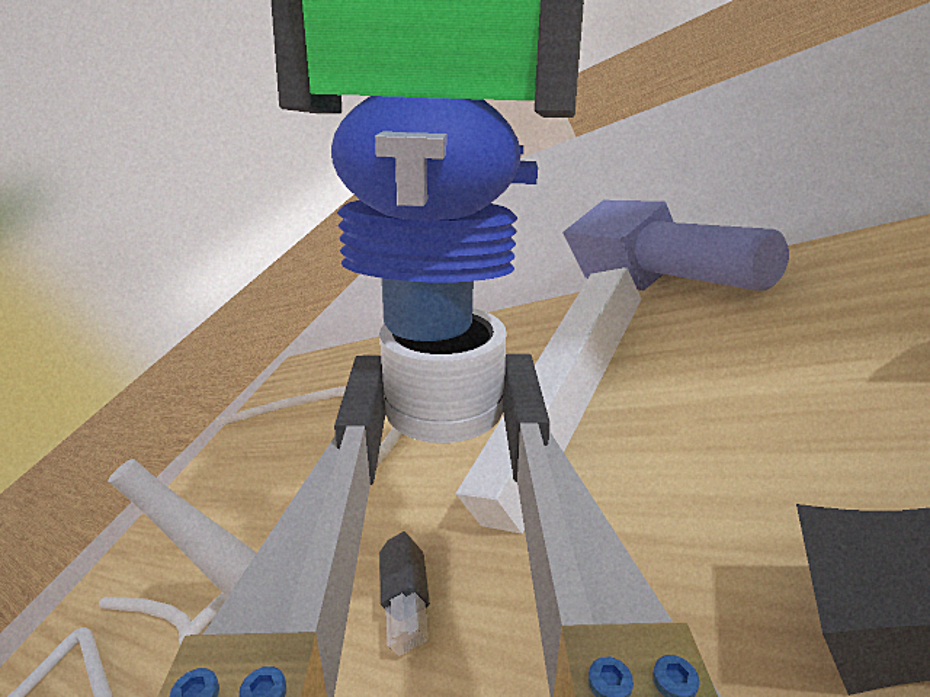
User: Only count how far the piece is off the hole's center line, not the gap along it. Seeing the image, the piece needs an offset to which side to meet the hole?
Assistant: The right
